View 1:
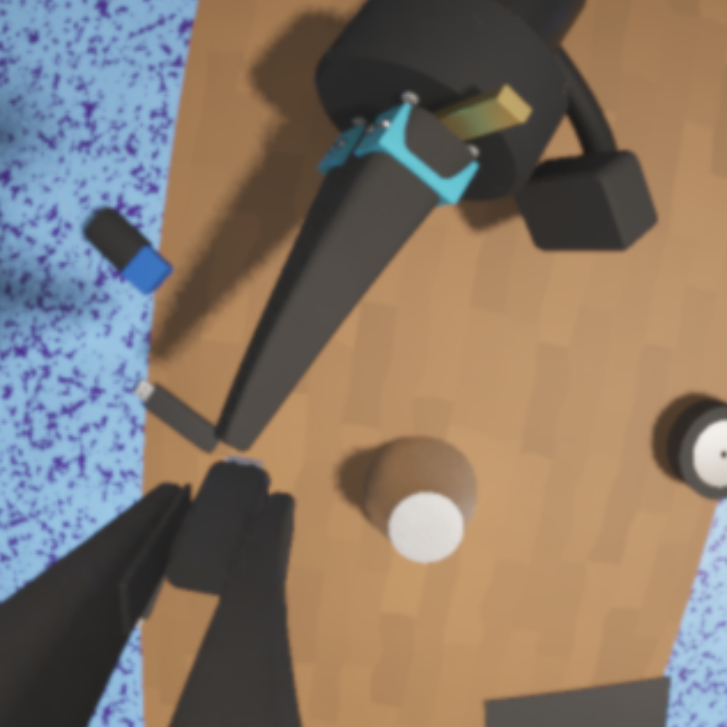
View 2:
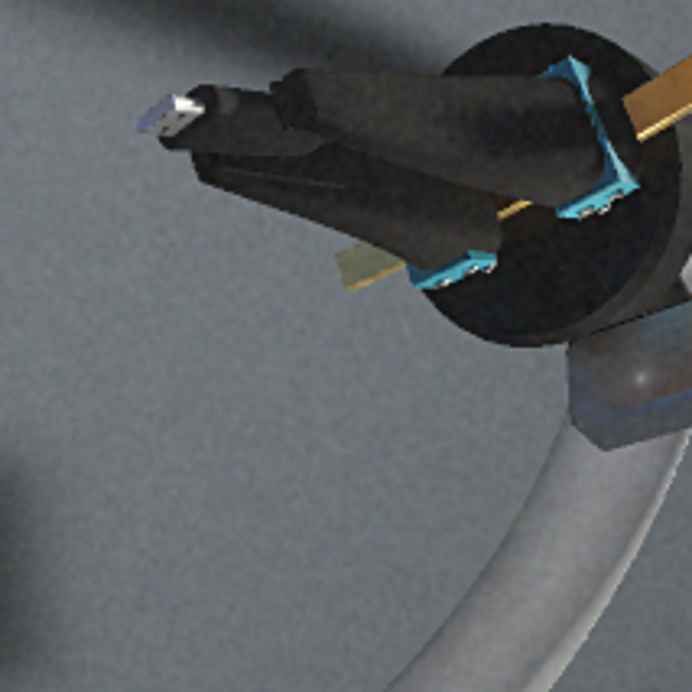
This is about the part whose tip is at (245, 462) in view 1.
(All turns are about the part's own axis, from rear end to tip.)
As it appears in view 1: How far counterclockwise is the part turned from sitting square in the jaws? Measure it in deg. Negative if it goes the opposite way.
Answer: -6.0
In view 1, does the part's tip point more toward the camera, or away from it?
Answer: Away
